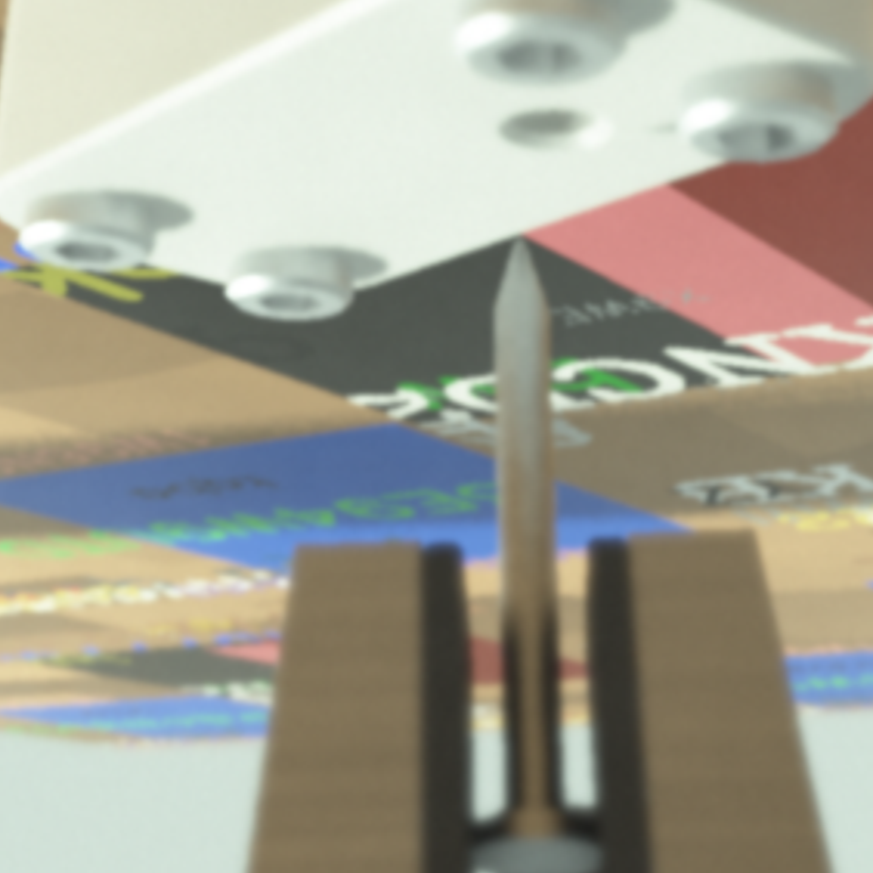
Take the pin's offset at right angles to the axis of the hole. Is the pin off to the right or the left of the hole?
It's off to the left.
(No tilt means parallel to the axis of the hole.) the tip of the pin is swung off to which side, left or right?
left
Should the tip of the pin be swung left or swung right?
It should be swung right.
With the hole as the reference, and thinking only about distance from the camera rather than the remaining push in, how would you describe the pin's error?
Further from the camera than the target
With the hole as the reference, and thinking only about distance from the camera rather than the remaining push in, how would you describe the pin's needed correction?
Closer to the camera
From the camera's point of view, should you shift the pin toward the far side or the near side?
The near side
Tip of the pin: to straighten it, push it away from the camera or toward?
Toward
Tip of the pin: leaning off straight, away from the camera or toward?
Away
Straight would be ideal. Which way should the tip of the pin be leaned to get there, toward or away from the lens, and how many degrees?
Toward the lens, 13°
